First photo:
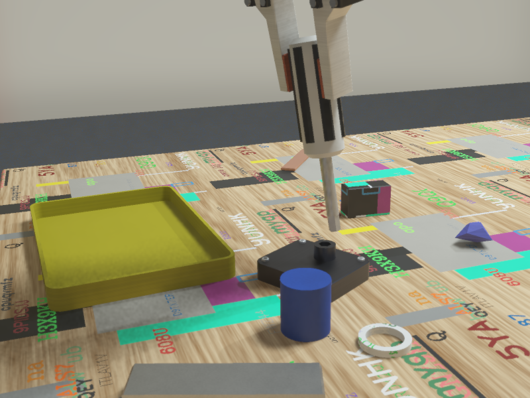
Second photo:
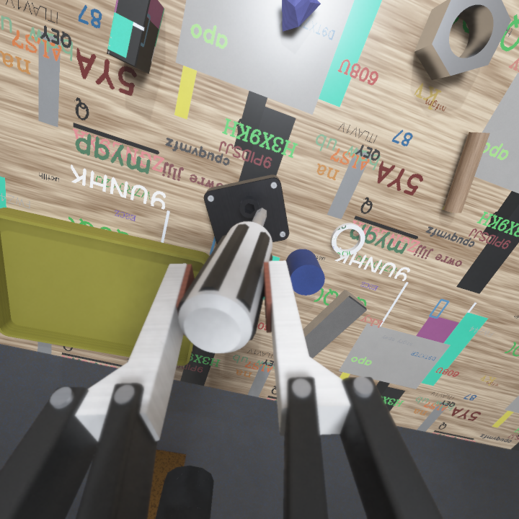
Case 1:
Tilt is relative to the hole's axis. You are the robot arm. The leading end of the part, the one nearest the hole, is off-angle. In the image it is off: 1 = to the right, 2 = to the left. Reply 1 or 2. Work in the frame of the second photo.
1
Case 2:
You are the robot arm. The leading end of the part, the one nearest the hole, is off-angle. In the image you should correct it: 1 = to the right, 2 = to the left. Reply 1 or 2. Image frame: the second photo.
2
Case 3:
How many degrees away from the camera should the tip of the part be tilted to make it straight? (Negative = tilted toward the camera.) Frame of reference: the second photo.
2°
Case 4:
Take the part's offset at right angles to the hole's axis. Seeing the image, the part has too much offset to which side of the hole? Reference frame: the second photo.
The right
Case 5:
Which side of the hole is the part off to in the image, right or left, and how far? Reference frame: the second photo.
Right, 9 mm
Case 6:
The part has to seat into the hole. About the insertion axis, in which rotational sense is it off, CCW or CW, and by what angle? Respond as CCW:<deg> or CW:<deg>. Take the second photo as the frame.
CW:10
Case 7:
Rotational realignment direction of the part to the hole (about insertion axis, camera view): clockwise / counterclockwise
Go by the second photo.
counterclockwise
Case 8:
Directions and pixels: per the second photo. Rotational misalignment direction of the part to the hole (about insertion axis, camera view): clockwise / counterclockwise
clockwise
